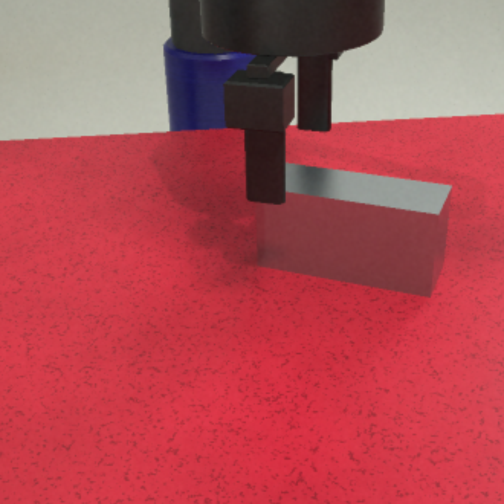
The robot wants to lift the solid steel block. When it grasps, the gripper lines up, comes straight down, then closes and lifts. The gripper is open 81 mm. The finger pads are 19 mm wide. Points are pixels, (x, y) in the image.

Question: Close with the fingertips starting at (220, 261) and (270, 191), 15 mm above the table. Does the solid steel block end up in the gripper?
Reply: No
